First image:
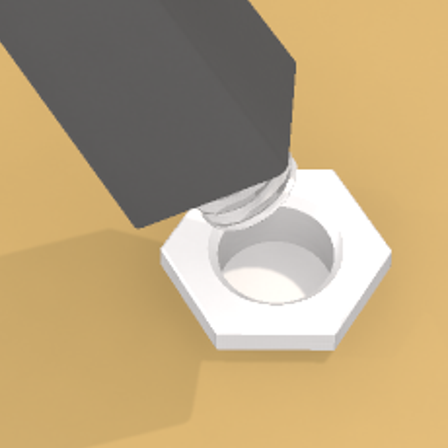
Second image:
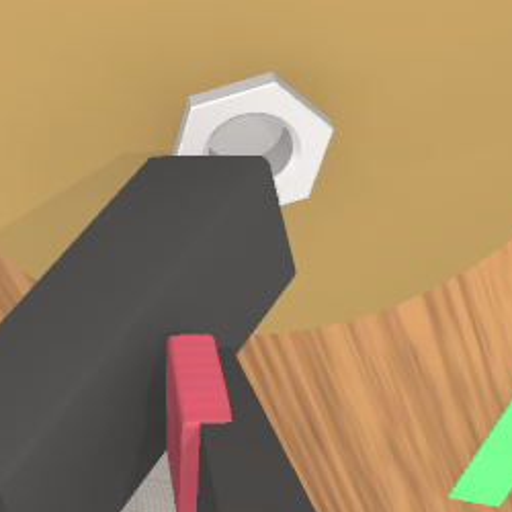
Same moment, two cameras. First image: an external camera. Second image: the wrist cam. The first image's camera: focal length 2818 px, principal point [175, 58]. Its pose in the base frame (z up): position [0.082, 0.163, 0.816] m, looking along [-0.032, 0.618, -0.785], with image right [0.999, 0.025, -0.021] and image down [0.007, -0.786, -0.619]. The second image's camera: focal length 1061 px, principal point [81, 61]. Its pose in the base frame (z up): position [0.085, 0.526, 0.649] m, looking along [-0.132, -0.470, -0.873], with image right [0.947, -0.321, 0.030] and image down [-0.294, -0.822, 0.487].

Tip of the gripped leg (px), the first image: [252, 192]
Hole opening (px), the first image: [275, 248]
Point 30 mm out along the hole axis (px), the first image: [277, 126]
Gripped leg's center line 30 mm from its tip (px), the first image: [145, 50]
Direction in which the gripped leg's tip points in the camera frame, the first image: [0.51, 0.69, 0.52]
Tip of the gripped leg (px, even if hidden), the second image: [243, 188]
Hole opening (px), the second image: [251, 154]
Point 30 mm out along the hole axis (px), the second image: [280, 249]
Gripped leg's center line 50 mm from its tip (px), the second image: [116, 342]
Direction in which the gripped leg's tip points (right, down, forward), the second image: [0.51, -0.39, 0.77]
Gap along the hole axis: 12 mm
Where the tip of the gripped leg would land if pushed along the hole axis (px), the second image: [233, 153]
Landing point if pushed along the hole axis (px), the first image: [252, 239]
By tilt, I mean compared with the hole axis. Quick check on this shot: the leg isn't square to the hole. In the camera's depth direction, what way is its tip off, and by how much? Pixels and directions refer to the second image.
Away from the camera, 13°
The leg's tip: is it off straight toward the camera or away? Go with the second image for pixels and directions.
Away, by 13°.
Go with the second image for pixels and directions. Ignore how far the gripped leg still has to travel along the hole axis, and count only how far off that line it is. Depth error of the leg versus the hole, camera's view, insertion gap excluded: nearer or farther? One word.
nearer
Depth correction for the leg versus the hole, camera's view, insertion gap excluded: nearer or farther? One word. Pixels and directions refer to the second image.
farther
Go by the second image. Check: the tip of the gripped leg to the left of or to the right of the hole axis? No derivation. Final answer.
Left
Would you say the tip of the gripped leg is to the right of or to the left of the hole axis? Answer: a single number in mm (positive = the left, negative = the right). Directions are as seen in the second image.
4
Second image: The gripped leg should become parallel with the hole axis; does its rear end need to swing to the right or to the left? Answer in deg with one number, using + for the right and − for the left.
30
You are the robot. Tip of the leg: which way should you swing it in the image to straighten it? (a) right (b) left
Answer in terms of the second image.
b
